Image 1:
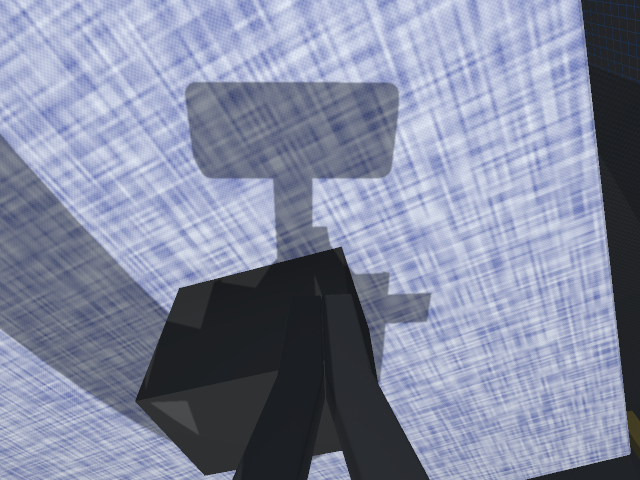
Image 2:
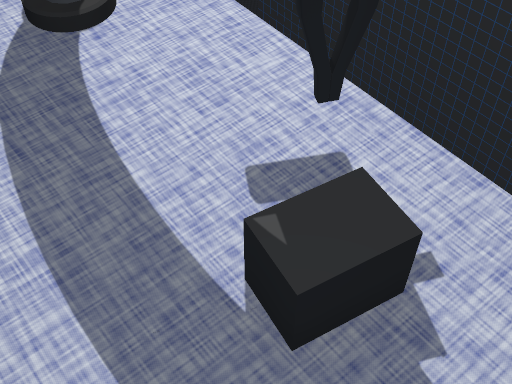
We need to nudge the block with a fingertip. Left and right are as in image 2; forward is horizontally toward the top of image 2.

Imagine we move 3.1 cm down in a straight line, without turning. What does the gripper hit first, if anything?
Nothing
